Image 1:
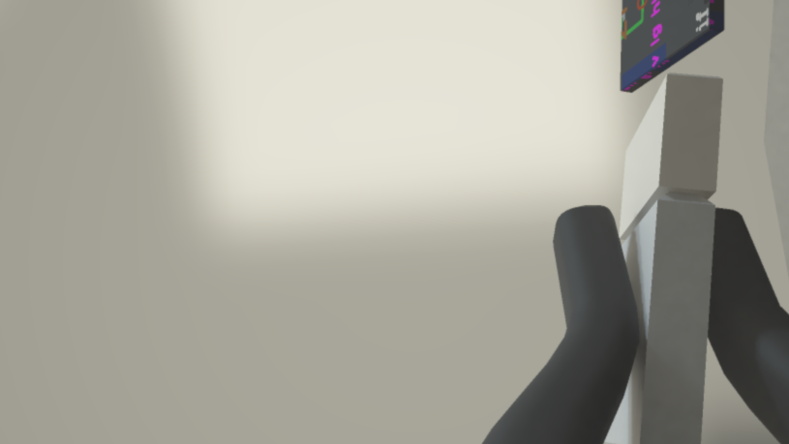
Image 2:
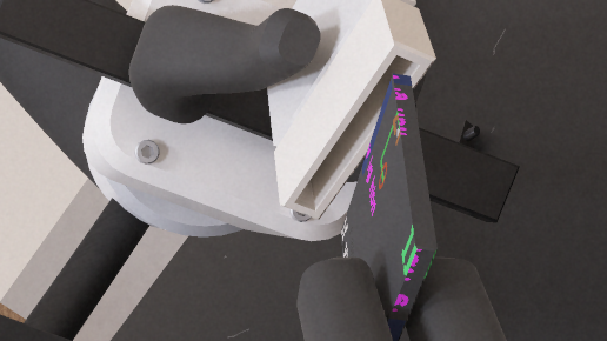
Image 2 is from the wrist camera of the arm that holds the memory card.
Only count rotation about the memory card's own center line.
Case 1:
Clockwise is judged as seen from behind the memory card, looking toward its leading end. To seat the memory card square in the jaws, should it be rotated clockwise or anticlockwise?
anticlockwise
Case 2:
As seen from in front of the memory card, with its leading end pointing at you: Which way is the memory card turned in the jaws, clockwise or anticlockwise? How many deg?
5.4° anticlockwise
